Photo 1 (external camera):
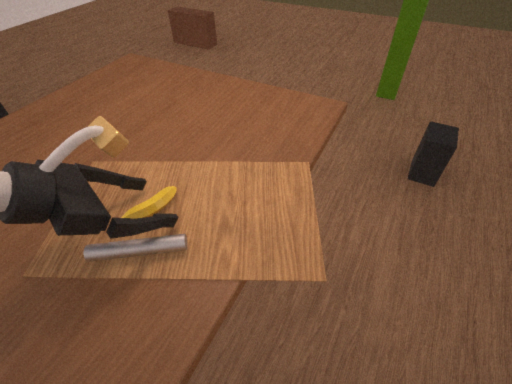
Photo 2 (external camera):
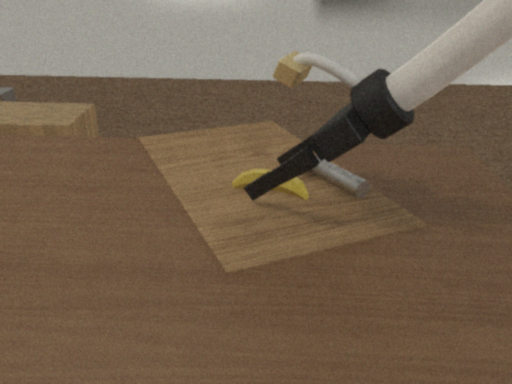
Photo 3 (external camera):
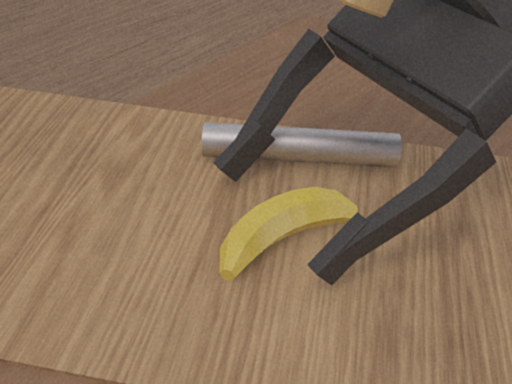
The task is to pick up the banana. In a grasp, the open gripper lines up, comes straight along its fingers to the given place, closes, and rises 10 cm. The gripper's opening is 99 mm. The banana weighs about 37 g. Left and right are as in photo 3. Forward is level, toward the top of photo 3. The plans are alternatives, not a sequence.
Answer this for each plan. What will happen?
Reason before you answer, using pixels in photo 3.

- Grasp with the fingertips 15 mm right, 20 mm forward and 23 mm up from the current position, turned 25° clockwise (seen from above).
Open fingertips: (282, 128) and (306, 223)
Their height above the table: 37 mm
Way in: clear.
Between the pads: nothing. They close 10 mm to the side of it.
Answer: The fingers miss it, and close on air.

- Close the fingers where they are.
Open fingertips: (228, 176) and (314, 269)
Their height above the table: 14 mm
Way in: clear.
The fingers overlap it by 25 mm from their tips.
Width at the pads: 27 mm
Once gripped, the pads press on it about 5° from head-on.
Weight: about 37 g
Center of mass: (283, 221)
The pads can hold that.
Answer: It's held firmly, and lifts cleanly.

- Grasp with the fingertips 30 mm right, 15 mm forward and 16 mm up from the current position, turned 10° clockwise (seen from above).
Open fingertips: (284, 143) and (356, 236)
Their height above the table: 31 mm
Way in: clear.
Between the pads: nothing. They close 2 mm short of it.
Answer: The fingers miss it, and close on air.

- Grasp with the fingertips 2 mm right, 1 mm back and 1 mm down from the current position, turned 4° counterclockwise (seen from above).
Open fingertips: (227, 180) and (322, 270)
Their height above the table: 13 mm
Way in: clear.
The fingers overlap it by 26 mm from their tips.
Width at the pads: 27 mm
Once gripped, the pads press on it head-on.
Weight: about 37 g
Center of mass: (283, 221)
The pads can hold that.
Answer: It's held firmly, and lifts cleanly.

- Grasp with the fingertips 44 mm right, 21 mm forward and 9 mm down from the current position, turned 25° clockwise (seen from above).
Open fingertips: (319, 166) and (350, 264)
Their height above the table: 5 mm
Way in: a finger hits the solid steel rod at (373, 136).
Answer: A finger hits the solid steel rod on the way in.
